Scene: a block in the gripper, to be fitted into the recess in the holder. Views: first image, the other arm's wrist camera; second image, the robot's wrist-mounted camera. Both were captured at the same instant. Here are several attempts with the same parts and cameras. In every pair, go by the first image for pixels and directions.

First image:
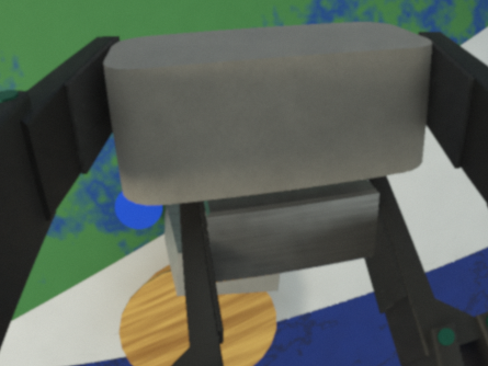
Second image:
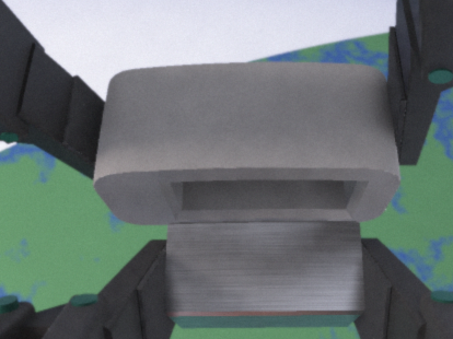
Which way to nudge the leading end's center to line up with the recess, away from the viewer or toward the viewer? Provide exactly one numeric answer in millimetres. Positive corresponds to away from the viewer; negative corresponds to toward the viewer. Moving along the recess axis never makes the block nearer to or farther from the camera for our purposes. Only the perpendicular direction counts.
0.0

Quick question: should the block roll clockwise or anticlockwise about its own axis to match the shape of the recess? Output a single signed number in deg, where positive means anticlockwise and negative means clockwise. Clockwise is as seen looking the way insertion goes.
0

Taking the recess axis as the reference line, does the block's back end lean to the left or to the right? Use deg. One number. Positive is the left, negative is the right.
0

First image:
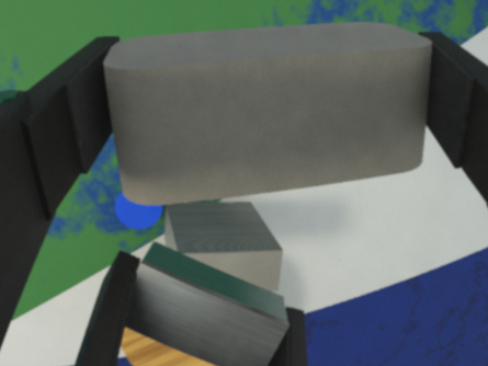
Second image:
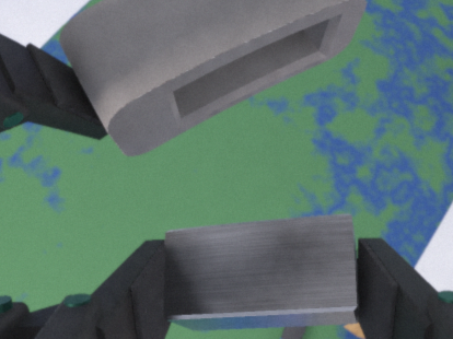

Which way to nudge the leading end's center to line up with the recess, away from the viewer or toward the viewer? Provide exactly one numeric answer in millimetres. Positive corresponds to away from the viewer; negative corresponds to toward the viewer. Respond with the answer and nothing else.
1.7

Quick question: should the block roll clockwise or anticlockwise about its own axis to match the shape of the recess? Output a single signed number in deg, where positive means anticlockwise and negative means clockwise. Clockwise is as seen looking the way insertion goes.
-13

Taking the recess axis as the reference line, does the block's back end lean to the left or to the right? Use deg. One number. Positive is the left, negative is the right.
28
